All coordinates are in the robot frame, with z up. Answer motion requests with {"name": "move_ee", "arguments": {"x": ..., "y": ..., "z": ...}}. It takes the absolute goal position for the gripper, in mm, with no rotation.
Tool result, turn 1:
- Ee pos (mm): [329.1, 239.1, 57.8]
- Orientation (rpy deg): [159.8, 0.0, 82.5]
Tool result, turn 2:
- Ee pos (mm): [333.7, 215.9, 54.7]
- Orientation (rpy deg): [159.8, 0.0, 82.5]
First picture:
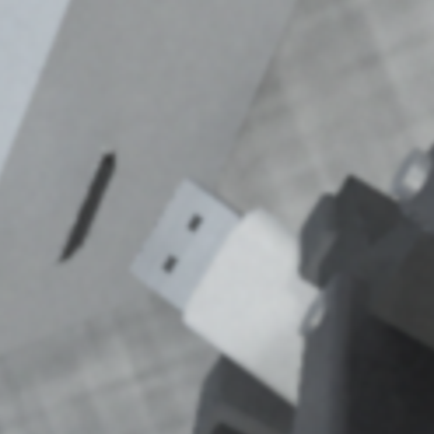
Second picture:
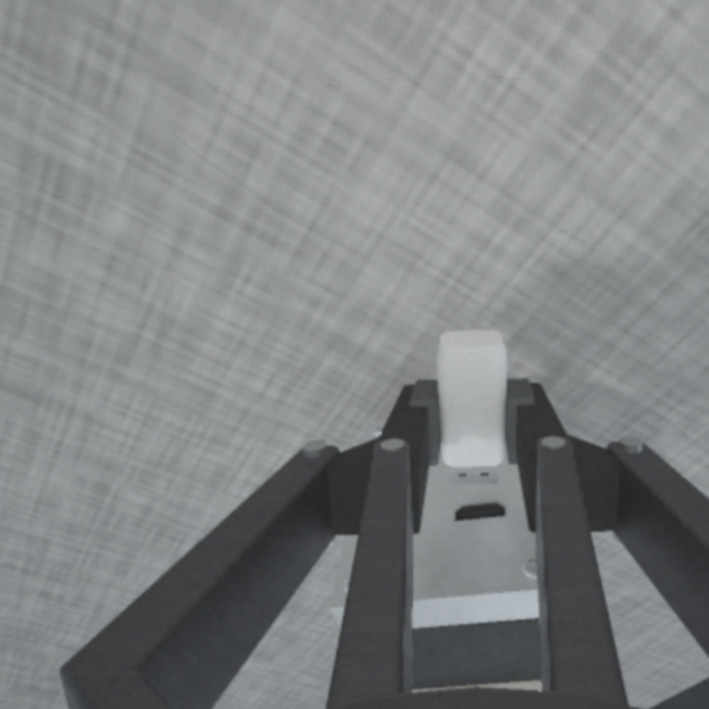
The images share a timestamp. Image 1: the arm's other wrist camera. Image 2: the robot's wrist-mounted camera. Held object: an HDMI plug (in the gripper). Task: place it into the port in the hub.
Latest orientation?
[159.8, 0.0, 82.5]

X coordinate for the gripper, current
333.7 mm
